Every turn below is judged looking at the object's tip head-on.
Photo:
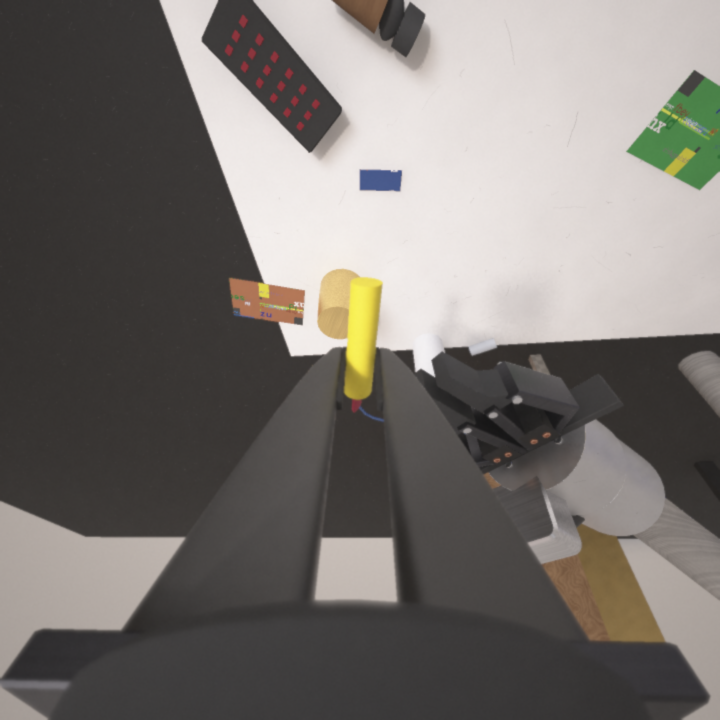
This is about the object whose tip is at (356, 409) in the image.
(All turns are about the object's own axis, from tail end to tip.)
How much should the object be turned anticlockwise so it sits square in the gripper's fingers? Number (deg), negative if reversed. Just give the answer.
-28

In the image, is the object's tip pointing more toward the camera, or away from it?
away

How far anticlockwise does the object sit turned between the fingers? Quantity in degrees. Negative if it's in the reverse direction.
28
